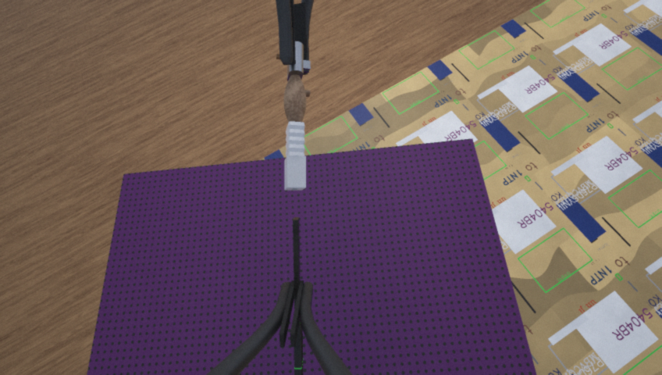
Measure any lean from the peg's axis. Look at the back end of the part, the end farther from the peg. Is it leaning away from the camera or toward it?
Away
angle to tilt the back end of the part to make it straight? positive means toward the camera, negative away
+12°
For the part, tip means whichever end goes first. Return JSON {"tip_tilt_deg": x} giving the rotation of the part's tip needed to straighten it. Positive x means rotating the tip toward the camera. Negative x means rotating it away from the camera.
{"tip_tilt_deg": -12}
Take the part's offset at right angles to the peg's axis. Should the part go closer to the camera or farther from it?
Closer
